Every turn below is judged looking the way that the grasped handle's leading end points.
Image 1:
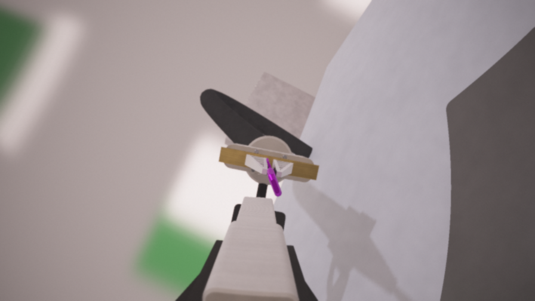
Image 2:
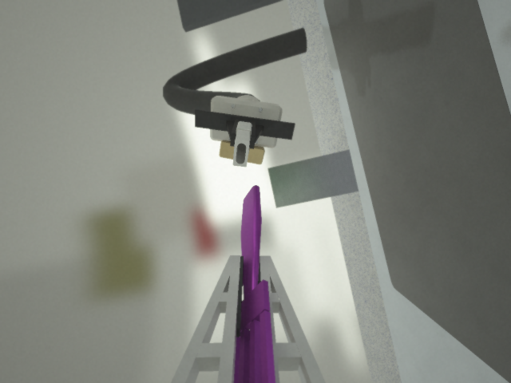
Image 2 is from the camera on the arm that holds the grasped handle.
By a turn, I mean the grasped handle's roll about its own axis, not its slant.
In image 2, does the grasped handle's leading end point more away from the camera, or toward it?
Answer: away

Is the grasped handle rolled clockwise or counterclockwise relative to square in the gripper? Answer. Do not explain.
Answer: clockwise

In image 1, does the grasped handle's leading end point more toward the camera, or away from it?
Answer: toward

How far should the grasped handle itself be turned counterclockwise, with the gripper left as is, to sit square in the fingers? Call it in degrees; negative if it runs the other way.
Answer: +32
